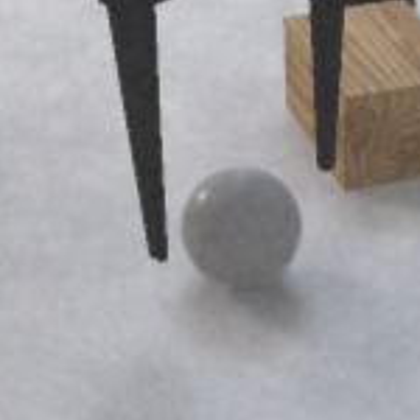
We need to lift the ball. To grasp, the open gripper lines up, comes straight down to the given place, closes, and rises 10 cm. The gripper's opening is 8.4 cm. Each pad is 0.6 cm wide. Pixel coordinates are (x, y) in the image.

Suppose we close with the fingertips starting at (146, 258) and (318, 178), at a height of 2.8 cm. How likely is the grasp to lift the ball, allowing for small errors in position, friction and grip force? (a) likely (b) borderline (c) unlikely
a
